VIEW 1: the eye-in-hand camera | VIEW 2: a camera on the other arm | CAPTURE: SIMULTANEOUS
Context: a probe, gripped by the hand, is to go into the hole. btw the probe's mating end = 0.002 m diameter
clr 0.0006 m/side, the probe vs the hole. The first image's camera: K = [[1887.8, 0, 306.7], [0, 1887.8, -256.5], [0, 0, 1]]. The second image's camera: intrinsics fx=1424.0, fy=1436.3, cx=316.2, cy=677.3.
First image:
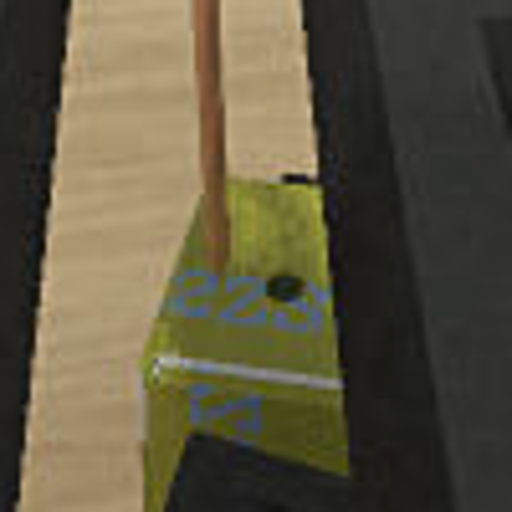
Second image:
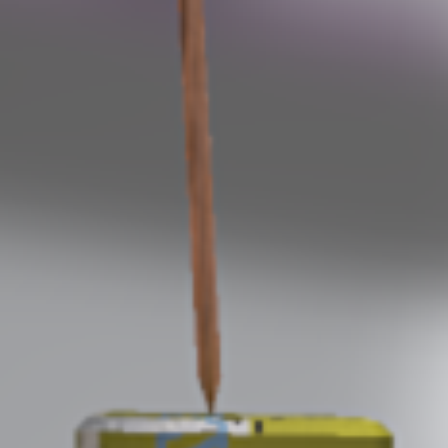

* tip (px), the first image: (219, 280)
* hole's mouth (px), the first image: (284, 285)
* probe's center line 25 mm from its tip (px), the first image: (206, 13)
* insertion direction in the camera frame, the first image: [-0.01, 0.91, 0.42]
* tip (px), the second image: (211, 412)
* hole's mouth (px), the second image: (220, 416)
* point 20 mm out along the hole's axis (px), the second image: (221, 149)
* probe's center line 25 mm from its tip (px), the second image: (195, 90)
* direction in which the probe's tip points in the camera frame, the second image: [0.04, 0.98, 0.20]
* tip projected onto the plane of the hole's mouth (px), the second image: (211, 414)
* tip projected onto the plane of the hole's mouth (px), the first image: (219, 282)

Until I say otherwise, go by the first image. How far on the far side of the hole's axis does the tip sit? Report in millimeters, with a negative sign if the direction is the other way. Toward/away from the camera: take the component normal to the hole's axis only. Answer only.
0.4

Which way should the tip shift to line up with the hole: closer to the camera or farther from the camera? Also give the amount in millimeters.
closer, 0.4 mm

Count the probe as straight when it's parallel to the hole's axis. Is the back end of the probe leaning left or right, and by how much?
Left, 2°

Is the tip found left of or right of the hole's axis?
left

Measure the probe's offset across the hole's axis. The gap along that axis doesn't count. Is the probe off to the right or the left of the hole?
It's off to the left.

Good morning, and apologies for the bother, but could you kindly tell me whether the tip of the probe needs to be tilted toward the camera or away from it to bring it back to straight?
Toward
